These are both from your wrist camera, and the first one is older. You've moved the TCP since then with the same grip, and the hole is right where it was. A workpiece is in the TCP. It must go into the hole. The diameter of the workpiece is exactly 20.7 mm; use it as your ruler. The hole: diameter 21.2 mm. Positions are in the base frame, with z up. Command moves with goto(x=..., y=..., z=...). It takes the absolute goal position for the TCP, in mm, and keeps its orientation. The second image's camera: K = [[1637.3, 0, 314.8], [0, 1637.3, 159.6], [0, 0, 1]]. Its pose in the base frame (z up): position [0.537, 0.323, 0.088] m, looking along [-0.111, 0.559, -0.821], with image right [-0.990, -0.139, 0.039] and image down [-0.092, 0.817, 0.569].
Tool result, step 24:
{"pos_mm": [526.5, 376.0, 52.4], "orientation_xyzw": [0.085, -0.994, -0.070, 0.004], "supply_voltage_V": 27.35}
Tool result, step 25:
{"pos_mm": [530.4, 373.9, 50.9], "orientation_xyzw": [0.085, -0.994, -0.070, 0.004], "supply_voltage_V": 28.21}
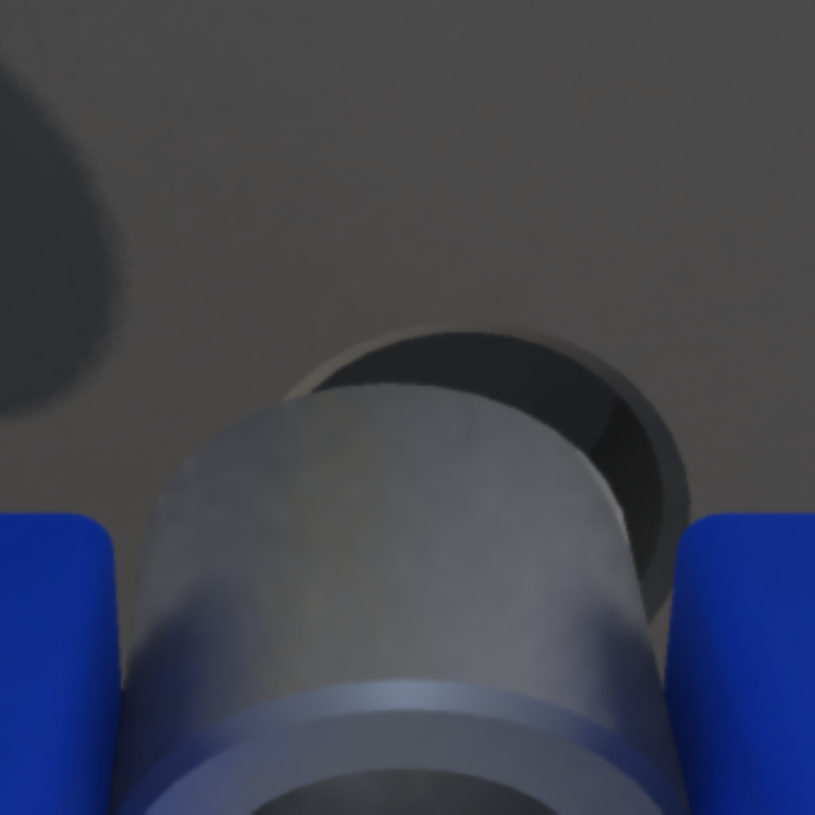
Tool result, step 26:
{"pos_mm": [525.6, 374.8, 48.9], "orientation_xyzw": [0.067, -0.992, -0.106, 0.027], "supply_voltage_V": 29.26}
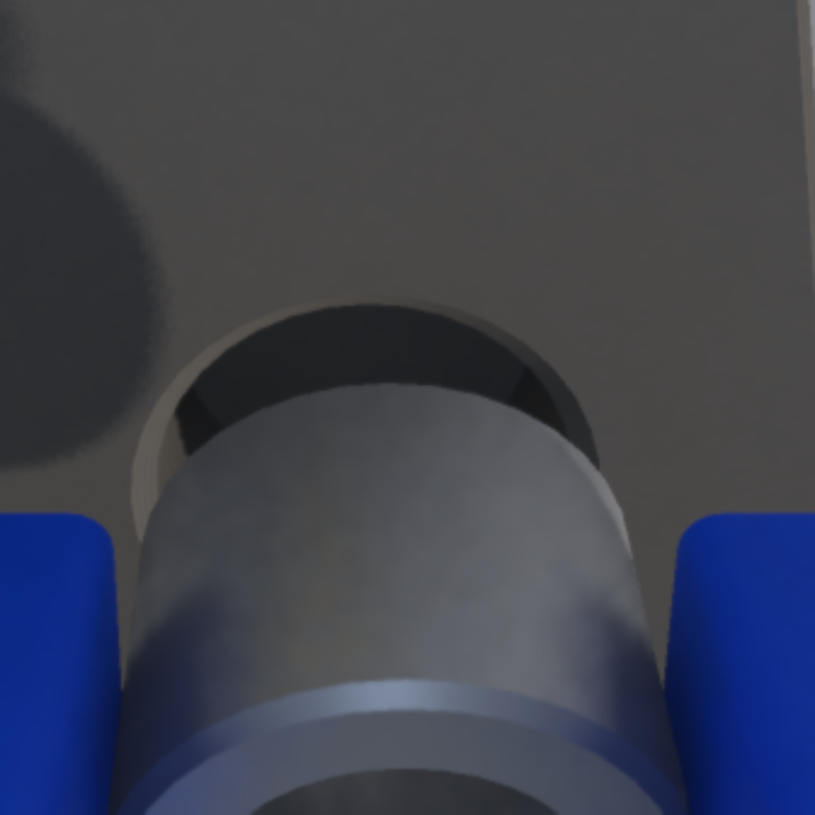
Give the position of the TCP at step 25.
[530.4, 373.9, 50.9]

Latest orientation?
[0.067, -0.992, -0.106, 0.027]

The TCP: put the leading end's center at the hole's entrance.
goto(x=524.6, y=381.7, z=37.9)

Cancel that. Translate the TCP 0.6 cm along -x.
goto(x=519.6, y=374.8, z=48.9)
